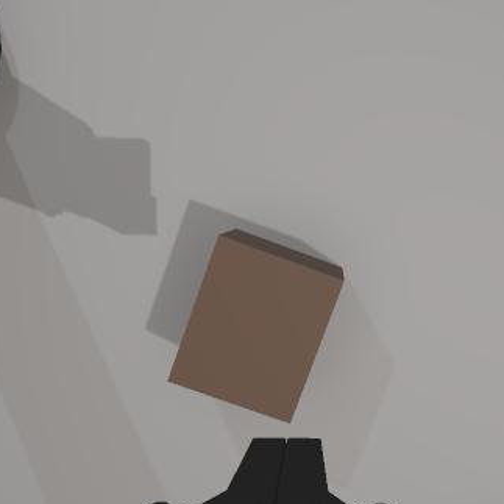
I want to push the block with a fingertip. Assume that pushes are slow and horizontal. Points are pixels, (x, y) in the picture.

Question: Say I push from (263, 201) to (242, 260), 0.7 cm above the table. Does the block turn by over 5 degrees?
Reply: Yes.
